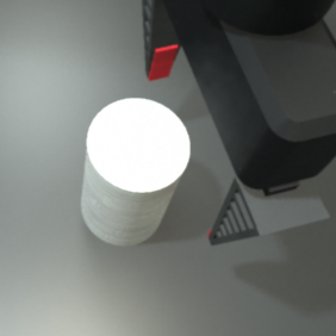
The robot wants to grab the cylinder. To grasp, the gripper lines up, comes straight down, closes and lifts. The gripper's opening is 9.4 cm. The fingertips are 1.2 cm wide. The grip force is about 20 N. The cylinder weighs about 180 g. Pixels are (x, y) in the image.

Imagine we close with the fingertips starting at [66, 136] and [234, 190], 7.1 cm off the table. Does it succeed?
Yes.
